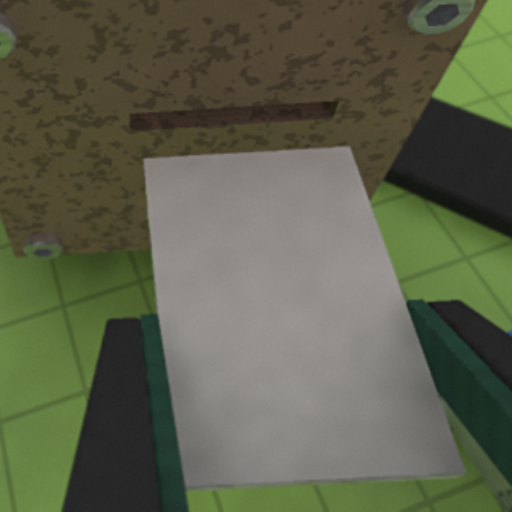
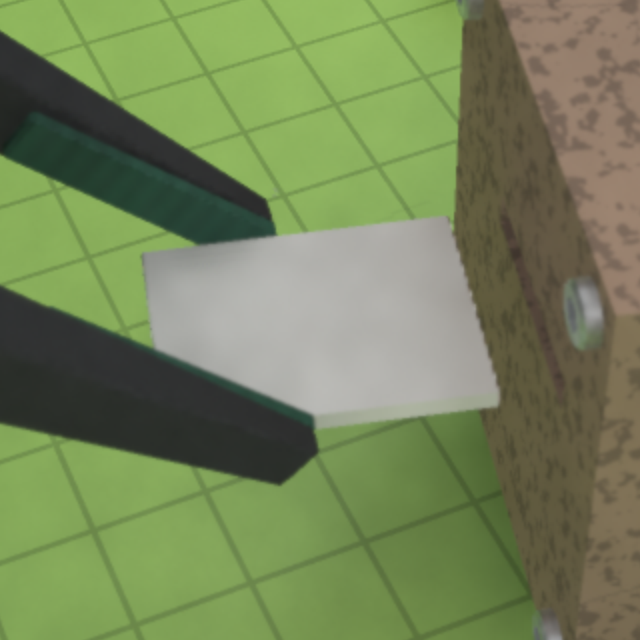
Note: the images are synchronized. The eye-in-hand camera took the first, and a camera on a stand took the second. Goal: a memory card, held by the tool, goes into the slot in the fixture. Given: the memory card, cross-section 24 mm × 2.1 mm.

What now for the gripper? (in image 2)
It's lined up and straight, so guide it straight in.
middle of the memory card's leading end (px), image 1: [245, 156]
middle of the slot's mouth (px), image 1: [232, 116]
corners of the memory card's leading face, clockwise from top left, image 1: [143, 157], [349, 145], [344, 155], [143, 166]
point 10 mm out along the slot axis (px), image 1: [248, 187]
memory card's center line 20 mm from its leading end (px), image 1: [284, 333]
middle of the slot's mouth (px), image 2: [530, 297]
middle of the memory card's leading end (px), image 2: [473, 306]
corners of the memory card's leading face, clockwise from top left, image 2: [448, 215], [500, 391], [499, 406], [448, 229]
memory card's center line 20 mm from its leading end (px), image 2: [273, 331]
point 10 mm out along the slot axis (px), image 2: [431, 309]
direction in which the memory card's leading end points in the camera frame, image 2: [0.99, -0.12, 0.04]
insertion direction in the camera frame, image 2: [0.99, -0.12, 0.04]
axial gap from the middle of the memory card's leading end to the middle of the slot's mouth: 6 mm
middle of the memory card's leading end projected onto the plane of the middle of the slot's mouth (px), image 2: [531, 299]
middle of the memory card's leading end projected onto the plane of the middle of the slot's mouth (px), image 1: [235, 115]
